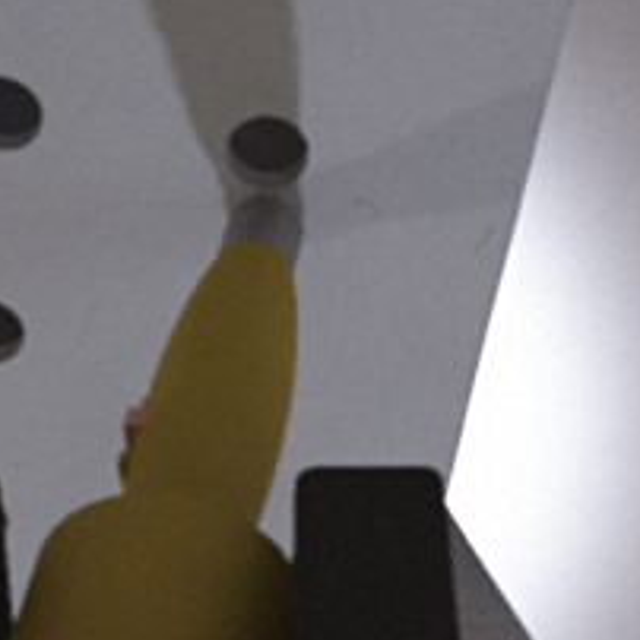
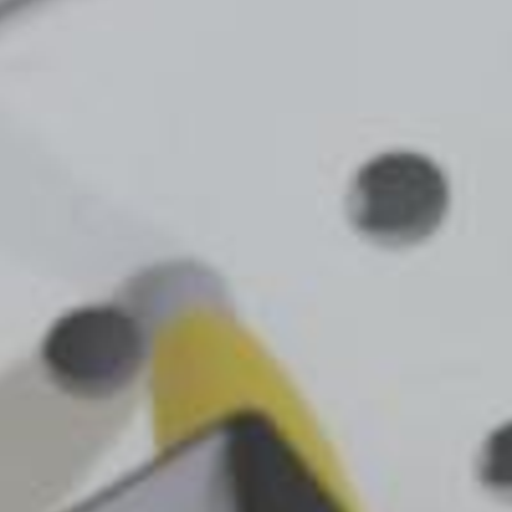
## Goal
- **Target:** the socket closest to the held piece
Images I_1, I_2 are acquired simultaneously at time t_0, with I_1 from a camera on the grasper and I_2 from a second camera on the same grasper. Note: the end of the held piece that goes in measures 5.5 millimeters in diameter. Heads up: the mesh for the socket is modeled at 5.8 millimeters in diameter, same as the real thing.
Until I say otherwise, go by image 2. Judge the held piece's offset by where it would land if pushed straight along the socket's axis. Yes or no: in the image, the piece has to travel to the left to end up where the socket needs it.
Yes
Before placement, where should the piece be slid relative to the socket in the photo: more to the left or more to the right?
It should be slid more to the left.
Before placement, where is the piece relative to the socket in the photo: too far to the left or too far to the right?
It's too far to the right.
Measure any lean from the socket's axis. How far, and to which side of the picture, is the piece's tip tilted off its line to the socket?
4° to the left
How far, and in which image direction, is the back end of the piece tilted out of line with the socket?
4° to the right
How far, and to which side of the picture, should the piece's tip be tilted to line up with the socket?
4° to the right
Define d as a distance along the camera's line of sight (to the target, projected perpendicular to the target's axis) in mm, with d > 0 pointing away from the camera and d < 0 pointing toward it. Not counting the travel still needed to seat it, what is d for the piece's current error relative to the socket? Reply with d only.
-2
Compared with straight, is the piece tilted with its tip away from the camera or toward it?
It's tilted with its tip toward the camera.
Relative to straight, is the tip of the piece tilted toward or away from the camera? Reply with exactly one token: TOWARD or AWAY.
TOWARD
